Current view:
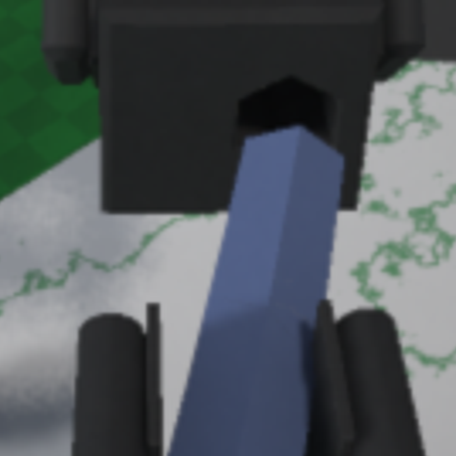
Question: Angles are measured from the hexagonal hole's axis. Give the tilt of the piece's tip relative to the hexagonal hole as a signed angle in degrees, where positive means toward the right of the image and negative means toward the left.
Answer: +12°
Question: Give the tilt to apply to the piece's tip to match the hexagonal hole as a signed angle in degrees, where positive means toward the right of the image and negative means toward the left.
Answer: -12°
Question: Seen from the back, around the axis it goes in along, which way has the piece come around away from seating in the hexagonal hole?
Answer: Clockwise
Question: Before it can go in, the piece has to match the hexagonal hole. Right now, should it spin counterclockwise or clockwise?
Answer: counterclockwise
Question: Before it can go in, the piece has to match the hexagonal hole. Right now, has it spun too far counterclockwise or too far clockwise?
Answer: clockwise
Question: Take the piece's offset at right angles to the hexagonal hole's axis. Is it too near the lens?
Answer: Yes
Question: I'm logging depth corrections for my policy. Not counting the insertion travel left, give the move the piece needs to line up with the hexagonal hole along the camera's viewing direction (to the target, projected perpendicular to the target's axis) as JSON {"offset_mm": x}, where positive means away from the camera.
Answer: {"offset_mm": 2.4}
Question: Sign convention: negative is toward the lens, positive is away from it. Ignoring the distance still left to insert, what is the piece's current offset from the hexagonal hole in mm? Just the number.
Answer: -2.4
